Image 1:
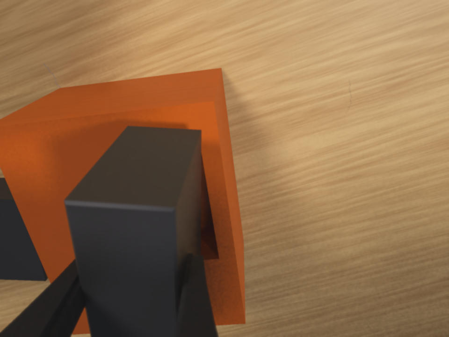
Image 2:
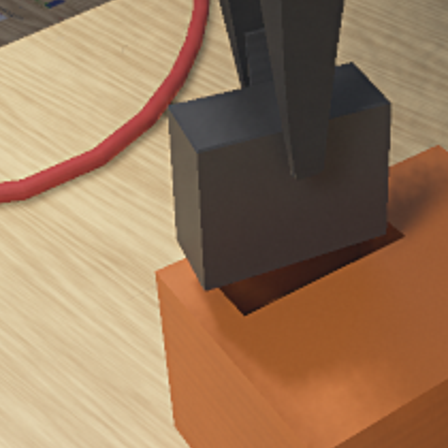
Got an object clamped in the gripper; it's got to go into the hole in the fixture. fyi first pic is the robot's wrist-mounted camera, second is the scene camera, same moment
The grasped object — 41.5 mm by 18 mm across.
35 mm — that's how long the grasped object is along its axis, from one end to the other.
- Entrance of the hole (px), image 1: (178, 204)
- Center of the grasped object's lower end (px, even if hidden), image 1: (168, 199)
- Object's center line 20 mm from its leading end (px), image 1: (149, 247)
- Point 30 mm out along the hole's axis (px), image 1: (157, 275)
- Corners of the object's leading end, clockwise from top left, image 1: (130, 127), (199, 130), (199, 260), (142, 256)
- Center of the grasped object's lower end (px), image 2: (282, 238)
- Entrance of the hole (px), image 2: (305, 252)
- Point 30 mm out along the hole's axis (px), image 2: (300, 140)
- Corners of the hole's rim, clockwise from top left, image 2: (200, 268), (358, 196), (405, 236), (244, 316)
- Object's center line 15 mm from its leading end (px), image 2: (281, 182)
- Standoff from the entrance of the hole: 7.2 mm
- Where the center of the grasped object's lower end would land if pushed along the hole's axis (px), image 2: (284, 264)
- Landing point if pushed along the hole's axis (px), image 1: (172, 186)
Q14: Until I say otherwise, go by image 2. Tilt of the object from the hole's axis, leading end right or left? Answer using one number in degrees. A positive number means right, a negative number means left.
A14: -2
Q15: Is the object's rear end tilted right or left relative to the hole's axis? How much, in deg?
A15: 2 deg right
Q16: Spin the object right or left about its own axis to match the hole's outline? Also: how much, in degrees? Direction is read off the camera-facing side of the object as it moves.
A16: 9 deg right
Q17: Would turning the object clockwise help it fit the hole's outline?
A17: No.
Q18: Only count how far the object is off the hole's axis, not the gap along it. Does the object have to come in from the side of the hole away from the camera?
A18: No
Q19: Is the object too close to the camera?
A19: Yes.
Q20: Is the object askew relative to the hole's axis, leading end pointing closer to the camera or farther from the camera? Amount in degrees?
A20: 1 deg farther
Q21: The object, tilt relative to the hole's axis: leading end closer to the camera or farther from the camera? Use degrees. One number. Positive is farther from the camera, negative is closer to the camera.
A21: +1
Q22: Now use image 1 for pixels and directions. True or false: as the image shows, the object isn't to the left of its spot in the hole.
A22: False
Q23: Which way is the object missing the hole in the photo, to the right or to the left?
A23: It's missing it to the left.
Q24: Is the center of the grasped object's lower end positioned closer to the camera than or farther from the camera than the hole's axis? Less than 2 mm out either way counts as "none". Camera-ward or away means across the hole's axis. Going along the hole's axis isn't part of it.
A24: Closer
